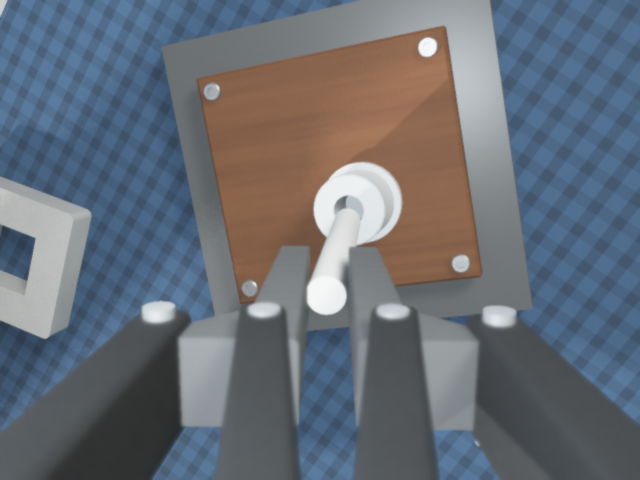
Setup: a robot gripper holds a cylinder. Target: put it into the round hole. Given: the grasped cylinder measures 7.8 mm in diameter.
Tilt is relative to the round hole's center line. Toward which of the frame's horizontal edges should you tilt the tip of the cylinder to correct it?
Toward the bottom edge
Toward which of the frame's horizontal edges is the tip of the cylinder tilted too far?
Toward the top edge
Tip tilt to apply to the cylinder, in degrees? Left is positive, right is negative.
-10°
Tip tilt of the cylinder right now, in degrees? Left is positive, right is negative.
+10°
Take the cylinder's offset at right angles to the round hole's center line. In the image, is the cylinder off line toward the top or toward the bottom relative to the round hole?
Toward the bottom
